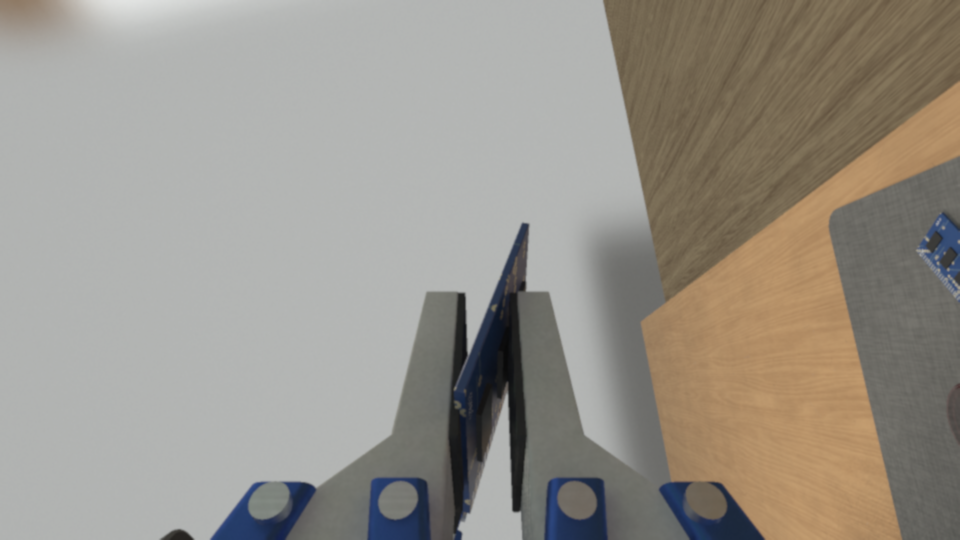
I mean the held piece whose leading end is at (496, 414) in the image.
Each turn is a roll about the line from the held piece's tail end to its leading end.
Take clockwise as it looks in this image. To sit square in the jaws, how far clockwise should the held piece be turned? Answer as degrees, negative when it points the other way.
-15
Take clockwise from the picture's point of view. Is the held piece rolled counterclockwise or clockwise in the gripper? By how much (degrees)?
clockwise, 15°
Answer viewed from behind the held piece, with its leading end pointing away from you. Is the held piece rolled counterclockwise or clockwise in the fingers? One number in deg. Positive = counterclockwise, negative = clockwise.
-15
